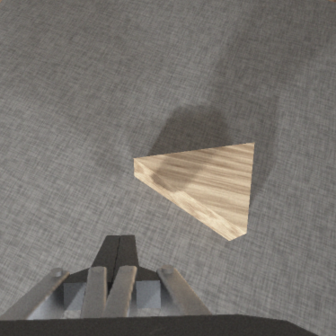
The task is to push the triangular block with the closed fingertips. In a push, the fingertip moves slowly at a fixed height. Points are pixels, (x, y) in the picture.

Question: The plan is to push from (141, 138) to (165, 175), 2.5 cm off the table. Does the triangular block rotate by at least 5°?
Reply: Yes
